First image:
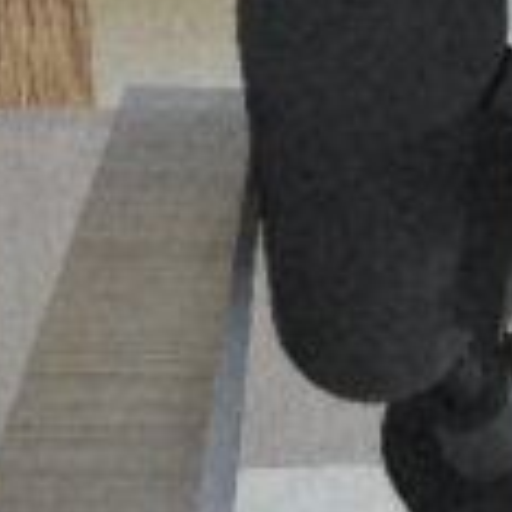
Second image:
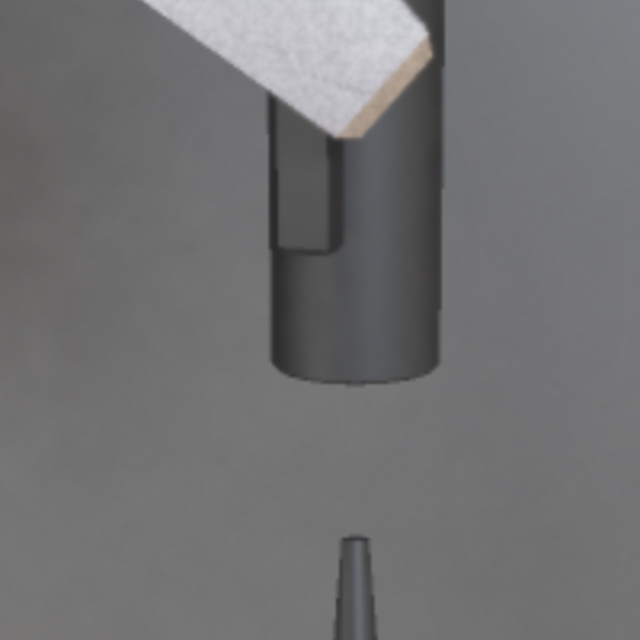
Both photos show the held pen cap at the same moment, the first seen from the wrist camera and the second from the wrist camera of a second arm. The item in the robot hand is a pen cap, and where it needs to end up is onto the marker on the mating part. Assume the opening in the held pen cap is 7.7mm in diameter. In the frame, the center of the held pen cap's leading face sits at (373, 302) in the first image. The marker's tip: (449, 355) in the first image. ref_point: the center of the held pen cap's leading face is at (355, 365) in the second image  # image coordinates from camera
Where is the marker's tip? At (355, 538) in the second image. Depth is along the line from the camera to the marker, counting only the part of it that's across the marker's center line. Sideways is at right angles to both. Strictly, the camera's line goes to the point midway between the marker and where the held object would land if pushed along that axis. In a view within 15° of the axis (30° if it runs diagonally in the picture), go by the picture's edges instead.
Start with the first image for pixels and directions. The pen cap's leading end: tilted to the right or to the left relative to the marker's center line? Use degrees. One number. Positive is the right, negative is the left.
-7.3
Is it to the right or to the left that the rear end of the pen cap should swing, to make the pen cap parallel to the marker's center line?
left
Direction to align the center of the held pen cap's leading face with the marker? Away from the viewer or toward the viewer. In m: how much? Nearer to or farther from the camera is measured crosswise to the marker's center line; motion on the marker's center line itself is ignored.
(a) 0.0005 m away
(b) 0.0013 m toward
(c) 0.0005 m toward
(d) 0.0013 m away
b
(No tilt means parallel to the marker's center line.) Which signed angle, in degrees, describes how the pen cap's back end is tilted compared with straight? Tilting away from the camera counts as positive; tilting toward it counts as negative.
-3.7°
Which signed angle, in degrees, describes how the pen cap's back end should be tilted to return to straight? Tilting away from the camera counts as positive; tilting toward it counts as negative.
+3.7°
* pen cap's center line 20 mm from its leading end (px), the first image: (373, 191)
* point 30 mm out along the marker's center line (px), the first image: (377, 198)
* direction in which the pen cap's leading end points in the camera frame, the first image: [-0.02, 0.46, 0.89]
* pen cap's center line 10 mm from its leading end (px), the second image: (355, 217)
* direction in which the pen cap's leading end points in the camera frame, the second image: [0.00, 0.95, 0.32]
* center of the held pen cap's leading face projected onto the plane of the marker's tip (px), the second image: (355, 531)
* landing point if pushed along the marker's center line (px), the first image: (401, 355)
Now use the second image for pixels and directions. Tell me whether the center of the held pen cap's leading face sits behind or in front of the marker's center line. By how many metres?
behind, 0.0028 m
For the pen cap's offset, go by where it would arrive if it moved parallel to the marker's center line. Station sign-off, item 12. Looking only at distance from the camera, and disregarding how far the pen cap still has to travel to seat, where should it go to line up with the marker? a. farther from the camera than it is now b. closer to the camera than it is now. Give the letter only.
b
